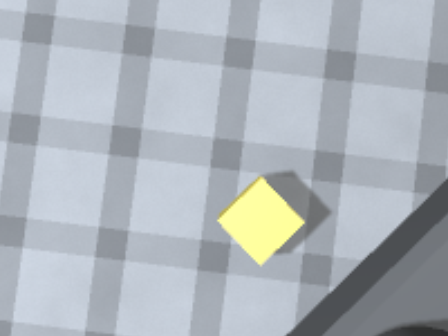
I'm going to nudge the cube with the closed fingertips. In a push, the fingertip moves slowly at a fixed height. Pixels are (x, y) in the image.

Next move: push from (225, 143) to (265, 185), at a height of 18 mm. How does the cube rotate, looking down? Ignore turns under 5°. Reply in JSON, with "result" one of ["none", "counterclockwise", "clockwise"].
{"result": "clockwise"}
